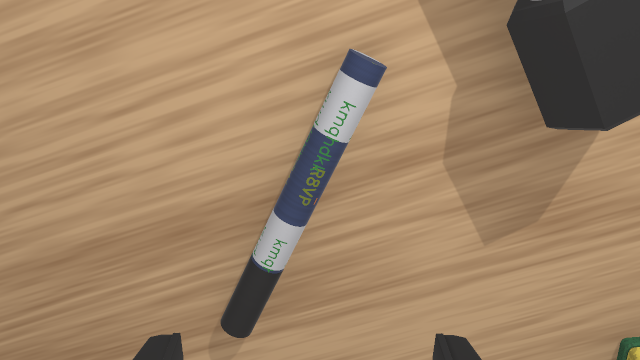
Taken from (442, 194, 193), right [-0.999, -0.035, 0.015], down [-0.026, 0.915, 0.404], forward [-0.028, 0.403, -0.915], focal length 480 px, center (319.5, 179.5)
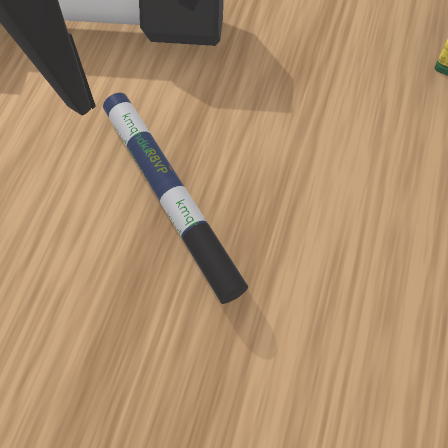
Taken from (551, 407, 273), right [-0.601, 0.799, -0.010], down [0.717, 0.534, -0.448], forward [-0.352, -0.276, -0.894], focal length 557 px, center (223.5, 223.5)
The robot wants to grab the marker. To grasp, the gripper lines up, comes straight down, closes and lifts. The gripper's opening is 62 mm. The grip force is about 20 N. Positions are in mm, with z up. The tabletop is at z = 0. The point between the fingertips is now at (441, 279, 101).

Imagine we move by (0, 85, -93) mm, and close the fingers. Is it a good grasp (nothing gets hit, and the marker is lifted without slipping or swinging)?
No

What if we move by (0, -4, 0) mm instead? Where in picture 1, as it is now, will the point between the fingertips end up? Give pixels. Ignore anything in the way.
(309, 331)

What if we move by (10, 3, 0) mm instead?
(270, 354)

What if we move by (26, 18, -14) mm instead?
(217, 356)

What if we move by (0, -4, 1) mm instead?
(309, 338)
